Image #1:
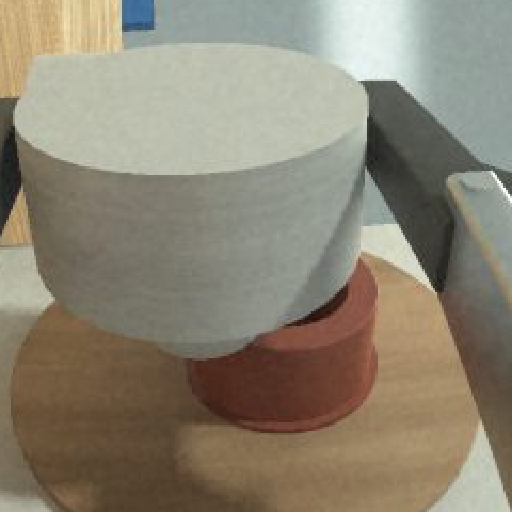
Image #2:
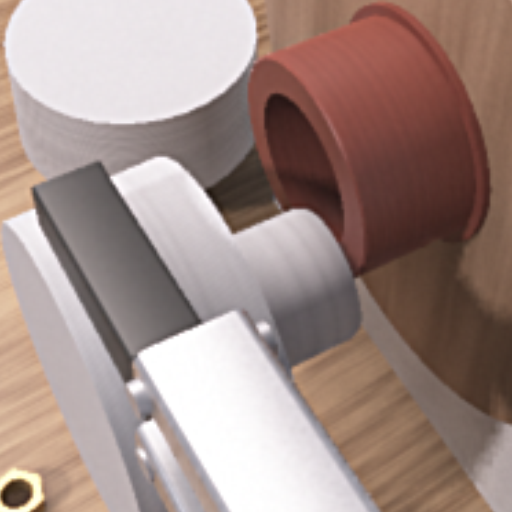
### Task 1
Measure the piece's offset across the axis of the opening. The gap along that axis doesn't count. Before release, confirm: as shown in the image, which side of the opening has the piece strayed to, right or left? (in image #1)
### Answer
Left
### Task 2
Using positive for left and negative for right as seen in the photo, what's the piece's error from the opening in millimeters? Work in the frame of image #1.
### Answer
+16 mm
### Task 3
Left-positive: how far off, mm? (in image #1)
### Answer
16 mm
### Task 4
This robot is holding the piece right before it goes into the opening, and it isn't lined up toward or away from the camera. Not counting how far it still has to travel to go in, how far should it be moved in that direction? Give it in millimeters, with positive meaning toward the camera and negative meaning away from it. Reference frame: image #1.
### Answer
-11 mm
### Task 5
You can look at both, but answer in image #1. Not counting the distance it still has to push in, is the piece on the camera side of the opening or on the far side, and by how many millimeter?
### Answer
On the camera side, 11 mm.
